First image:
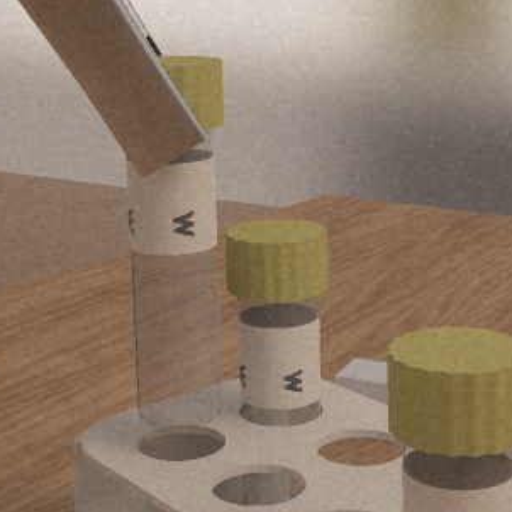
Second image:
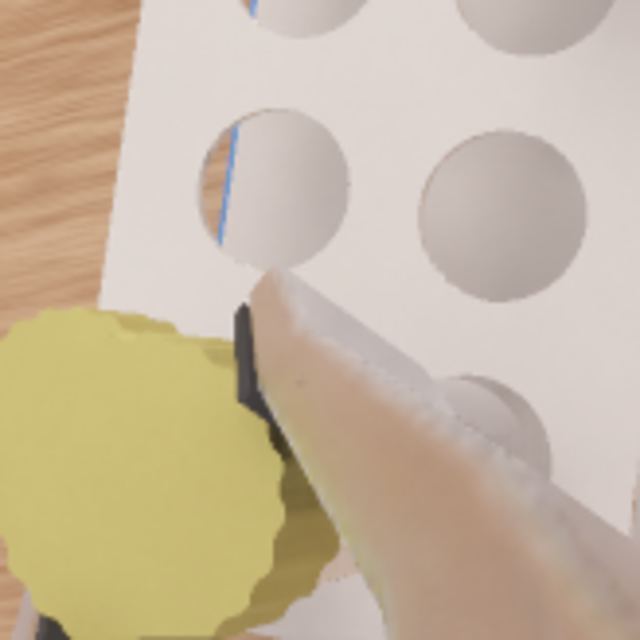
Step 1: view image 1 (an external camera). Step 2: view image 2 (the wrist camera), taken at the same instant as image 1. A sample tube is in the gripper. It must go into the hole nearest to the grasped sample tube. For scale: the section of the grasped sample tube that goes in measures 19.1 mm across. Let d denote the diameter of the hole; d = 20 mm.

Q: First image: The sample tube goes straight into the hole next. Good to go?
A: Yes. It's lined up and straight, so slide it straight in.
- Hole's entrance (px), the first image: (181, 442)
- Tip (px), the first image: (180, 413)
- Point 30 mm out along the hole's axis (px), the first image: (176, 315)
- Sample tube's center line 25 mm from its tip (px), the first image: (176, 307)
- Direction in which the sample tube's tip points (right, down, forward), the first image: [0.03, 0.98, 0.17]
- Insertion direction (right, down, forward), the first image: [0.03, 0.98, 0.18]
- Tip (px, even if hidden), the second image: (448, 462)
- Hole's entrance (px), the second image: (466, 461)
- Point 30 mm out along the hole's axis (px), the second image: (383, 469)
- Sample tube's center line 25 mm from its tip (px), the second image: (375, 470)
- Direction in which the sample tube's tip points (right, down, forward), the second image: [0.40, 0.06, 0.91]
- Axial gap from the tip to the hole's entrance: 6.8 mm
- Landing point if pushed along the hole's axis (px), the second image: (465, 461)
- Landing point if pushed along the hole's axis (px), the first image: (181, 442)

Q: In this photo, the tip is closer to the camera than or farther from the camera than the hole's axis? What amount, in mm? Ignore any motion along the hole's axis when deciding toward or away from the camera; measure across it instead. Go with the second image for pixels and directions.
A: 0.1 mm farther
